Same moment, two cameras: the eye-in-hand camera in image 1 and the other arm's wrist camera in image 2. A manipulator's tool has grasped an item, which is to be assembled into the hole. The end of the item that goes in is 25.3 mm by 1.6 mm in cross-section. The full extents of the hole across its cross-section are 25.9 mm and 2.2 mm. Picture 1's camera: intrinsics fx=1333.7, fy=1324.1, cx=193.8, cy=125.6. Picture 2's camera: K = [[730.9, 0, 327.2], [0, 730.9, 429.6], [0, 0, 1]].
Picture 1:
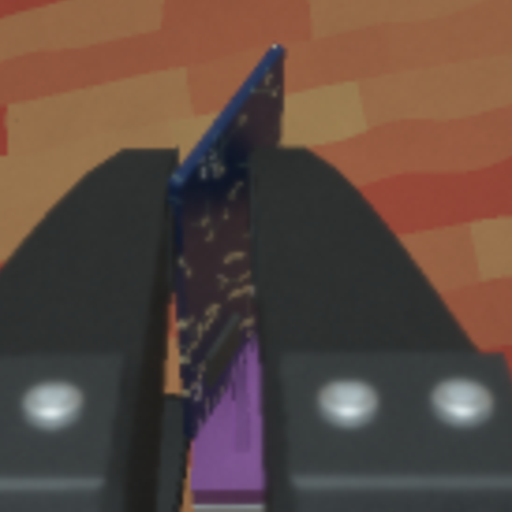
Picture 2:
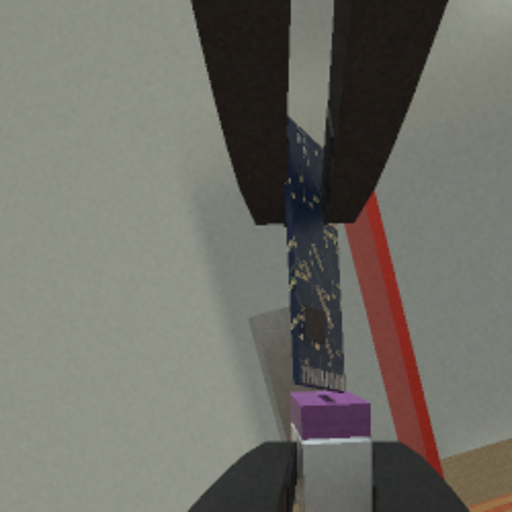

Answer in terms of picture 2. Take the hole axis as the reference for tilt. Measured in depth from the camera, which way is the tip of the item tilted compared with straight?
Toward the camera
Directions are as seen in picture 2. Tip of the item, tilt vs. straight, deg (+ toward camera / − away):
10°
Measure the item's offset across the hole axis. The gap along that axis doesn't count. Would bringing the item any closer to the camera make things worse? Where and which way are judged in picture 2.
Yes
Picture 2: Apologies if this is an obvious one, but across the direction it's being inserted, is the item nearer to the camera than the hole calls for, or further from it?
nearer
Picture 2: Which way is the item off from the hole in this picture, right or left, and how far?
Left, 1 mm
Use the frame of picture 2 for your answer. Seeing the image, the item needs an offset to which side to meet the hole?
The right
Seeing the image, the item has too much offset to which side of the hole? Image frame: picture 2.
The left
